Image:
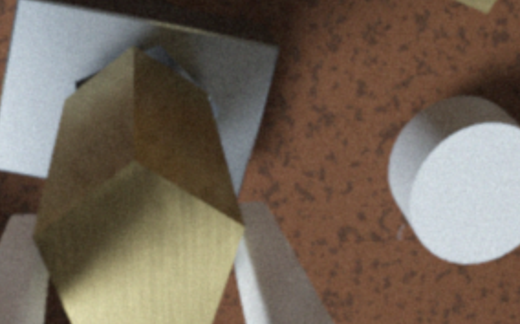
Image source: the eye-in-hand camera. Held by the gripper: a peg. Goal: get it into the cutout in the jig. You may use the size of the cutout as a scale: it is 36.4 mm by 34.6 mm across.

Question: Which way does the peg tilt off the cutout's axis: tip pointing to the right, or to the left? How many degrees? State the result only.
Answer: 1° right
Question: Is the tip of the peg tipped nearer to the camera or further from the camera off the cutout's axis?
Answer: Further
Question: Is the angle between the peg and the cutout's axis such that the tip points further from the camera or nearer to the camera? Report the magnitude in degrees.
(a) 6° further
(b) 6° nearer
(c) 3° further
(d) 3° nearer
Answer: c
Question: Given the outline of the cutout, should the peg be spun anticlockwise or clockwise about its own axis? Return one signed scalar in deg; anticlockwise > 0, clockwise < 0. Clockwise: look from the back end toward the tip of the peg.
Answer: -15
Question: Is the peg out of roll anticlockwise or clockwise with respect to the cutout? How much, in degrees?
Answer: 15° anticlockwise
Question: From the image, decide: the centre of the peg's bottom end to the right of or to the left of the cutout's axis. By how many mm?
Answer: 1.4 mm left
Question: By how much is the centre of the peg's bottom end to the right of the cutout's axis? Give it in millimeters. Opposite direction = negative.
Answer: -1.4
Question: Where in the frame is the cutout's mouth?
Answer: (143, 118)
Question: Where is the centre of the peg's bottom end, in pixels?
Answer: (137, 118)
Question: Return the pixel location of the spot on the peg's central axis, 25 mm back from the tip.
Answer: (138, 153)
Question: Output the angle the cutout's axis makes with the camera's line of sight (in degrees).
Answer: 20
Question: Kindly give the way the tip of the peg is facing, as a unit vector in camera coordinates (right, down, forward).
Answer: [0.03, -0.33, 0.94]
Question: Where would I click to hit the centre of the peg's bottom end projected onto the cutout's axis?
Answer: (143, 124)
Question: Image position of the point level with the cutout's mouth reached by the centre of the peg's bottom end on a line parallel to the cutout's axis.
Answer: (136, 111)
